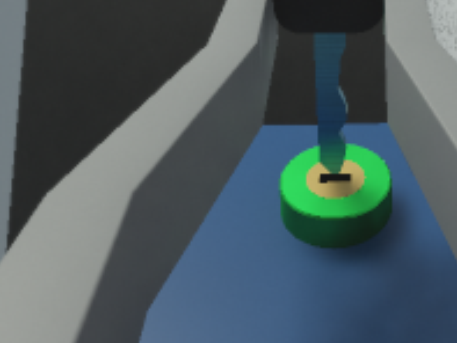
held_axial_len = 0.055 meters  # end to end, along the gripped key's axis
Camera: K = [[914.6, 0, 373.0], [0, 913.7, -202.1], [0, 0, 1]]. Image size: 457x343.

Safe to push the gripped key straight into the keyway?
Yes. It's lined up and straight, so push it straight in.
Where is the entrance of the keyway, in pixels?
(335, 178)
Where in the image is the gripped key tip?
(335, 169)
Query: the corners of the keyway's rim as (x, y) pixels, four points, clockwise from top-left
(319, 174), (351, 173), (351, 182), (319, 182)
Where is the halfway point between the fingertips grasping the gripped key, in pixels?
(330, 2)
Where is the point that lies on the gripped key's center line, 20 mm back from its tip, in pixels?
(332, 87)
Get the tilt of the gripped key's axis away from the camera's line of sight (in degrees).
52
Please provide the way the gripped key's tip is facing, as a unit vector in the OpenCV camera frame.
[0.02, 0.96, 0.28]
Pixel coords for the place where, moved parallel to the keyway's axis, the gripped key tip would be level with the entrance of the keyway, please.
(335, 178)
